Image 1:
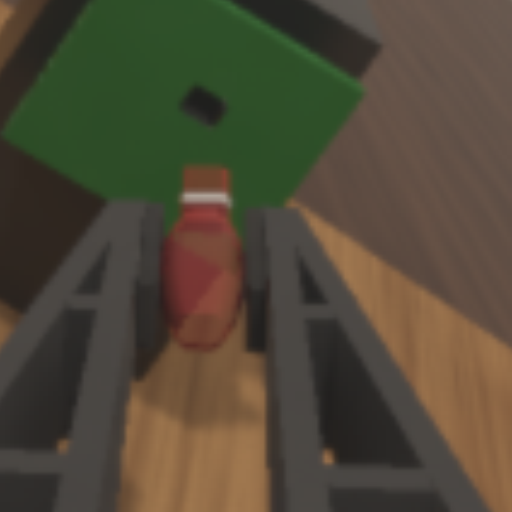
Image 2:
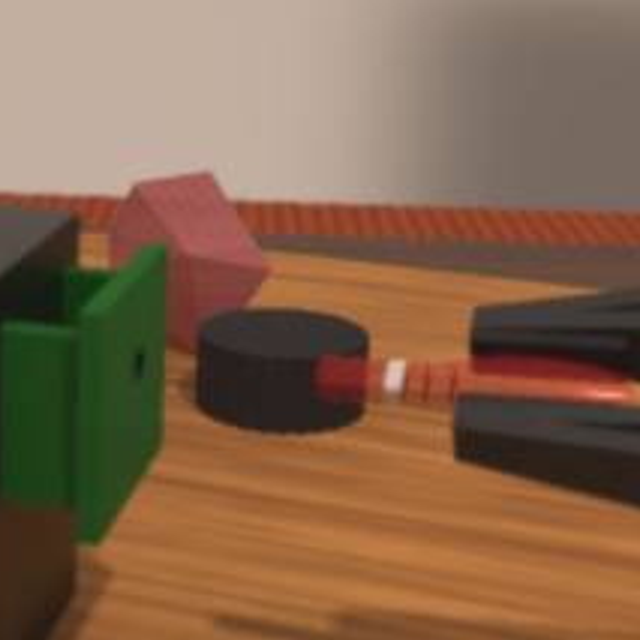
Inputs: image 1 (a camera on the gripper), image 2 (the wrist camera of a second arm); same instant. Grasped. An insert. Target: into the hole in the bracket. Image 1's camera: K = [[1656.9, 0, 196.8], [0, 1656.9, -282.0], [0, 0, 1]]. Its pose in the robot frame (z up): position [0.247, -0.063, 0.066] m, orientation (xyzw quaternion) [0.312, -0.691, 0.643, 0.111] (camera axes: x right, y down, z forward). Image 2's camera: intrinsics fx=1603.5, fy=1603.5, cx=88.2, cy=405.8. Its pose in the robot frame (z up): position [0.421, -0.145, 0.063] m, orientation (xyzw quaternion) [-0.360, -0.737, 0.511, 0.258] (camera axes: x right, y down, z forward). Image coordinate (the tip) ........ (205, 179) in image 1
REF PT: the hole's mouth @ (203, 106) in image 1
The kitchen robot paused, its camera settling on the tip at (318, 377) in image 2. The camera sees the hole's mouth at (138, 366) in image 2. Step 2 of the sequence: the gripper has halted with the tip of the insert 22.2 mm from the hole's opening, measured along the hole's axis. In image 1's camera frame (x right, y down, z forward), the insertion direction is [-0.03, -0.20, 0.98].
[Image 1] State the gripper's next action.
Tilt the insert's rear end 2.2° to the right and 6.2° away from the viewer, pivoting on its tip. Twist it 31.5° clockwise, as seen from its rear end. Shift the insert 1.9 mm away from the viewer. Then push it straight in.
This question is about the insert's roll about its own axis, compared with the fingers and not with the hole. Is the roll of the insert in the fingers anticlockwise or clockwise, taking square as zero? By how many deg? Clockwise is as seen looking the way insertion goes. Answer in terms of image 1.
Hard to tell from this view: probably between 17.0° clockwise and 15.0° anticlockwise. I'd look again from closer, or from another side.
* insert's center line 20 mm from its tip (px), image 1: (202, 257)
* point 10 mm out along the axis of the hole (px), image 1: (206, 144)
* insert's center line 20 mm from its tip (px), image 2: (491, 389)
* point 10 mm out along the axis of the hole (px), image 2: (219, 374)
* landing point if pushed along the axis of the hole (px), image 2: (136, 359)
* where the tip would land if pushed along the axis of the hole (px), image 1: (199, 91)
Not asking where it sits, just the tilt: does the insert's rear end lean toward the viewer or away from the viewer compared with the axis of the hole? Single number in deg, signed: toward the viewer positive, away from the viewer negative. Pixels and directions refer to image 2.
6.4
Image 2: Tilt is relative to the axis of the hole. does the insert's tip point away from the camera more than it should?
yes
